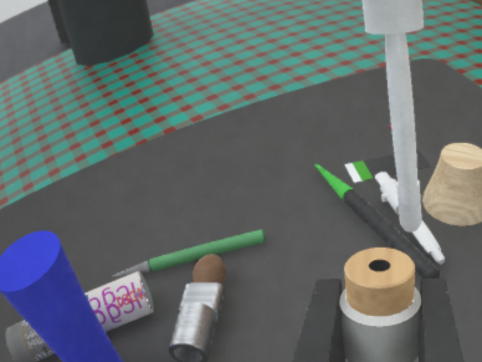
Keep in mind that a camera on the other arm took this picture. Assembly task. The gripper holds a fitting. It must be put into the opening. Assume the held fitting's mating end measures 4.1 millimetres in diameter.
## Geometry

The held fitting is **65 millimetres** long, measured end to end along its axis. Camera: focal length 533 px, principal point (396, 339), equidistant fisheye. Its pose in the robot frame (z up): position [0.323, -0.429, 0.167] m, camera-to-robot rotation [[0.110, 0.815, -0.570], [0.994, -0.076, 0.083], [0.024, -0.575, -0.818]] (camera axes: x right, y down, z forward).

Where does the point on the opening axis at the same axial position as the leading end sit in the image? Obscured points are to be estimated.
(378, 219)
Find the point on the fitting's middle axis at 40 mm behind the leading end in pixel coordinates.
(393, 11)
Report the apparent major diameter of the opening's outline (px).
22 px
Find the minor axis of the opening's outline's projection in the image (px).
12 px
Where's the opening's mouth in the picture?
(379, 265)
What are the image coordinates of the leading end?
(411, 227)
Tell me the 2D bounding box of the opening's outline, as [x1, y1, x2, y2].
[368, 259, 390, 271]
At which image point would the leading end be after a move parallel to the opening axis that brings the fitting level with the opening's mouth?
(410, 274)
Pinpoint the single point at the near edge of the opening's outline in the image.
(379, 271)
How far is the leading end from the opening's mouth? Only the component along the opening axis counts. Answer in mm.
11 mm
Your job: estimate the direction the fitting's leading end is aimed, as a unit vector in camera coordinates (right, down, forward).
[0.08, 0.71, 0.70]
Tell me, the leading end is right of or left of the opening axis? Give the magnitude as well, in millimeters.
Right, 6 mm
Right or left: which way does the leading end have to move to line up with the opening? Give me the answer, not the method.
Left
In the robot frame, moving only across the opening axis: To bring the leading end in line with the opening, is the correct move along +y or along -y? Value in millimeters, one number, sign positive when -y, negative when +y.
6
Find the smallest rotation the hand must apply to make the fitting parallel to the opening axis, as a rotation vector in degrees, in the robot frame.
[-5, -2, -1]
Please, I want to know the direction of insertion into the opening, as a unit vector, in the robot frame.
[0.22, 0.00, -0.98]
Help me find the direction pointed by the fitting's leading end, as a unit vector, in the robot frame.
[0.19, 0.09, -0.98]
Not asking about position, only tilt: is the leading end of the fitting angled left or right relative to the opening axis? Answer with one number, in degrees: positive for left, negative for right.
-4.7
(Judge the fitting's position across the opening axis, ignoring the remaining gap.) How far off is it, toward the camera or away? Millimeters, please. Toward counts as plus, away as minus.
+3 mm
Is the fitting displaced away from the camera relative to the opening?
No
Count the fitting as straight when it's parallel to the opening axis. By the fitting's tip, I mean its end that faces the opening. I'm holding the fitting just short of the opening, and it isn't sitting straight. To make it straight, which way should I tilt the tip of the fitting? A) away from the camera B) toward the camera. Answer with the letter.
B
